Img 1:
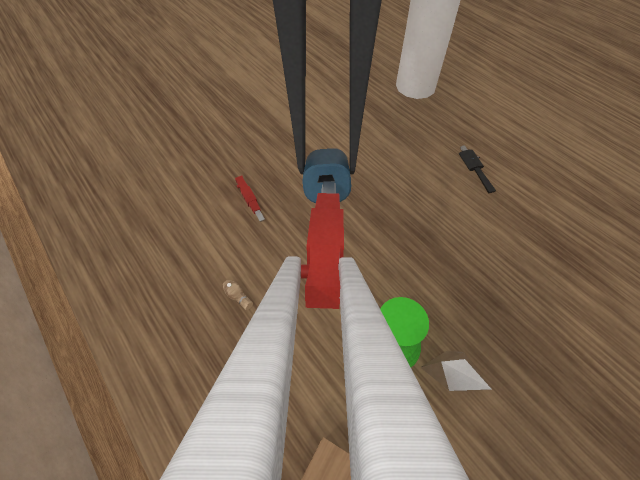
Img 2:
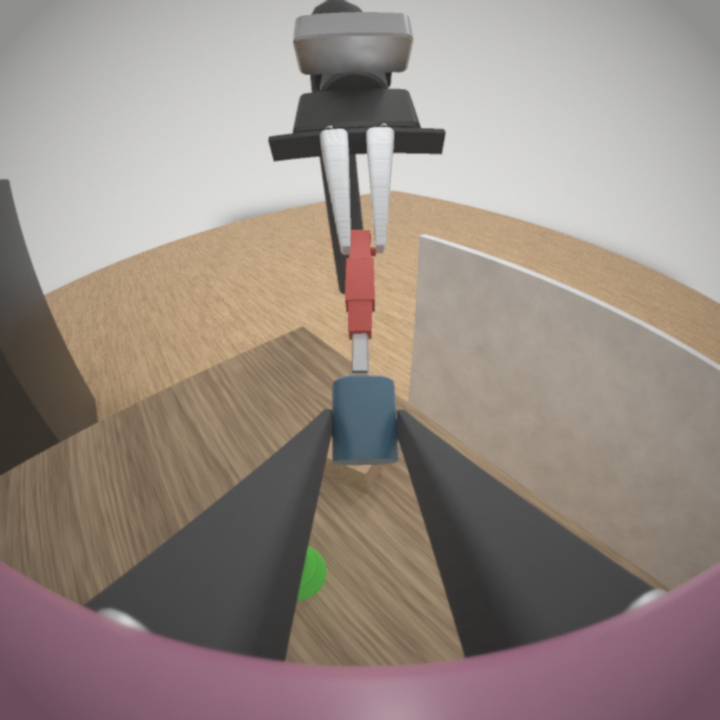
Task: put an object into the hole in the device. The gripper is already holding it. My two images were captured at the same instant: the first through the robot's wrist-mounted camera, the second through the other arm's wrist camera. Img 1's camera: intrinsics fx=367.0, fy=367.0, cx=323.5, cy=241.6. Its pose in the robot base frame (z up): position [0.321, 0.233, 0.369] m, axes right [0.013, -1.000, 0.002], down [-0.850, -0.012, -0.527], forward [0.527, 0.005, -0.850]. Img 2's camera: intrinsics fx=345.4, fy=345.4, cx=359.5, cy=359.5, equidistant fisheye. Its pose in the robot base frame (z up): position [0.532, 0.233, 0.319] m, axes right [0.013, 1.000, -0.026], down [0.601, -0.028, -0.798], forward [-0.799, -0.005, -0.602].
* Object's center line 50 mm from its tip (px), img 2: (360, 273)

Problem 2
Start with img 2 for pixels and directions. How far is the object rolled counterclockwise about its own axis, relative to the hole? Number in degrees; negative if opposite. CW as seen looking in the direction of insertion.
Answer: -6

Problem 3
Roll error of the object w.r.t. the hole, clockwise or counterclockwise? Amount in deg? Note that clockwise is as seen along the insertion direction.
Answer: Clockwise, 6°

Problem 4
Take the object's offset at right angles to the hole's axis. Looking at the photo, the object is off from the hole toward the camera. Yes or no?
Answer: No

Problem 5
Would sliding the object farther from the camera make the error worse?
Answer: Yes
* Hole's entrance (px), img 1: (326, 178)
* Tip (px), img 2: (360, 371)
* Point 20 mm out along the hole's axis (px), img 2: (362, 332)
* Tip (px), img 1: (329, 183)

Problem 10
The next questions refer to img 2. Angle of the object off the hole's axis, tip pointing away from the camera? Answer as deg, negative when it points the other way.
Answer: -6
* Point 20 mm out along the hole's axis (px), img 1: (325, 193)
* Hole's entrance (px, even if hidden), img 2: (364, 380)
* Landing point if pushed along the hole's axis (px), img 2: (360, 381)
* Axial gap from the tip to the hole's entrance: 4 mm
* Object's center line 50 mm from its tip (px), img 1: (325, 246)

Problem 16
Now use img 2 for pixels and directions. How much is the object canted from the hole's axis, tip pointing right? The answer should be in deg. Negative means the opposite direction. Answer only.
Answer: -1

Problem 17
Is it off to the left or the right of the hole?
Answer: left
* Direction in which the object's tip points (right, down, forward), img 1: [0.04, -0.57, 0.82]
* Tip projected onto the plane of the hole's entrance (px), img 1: (329, 180)
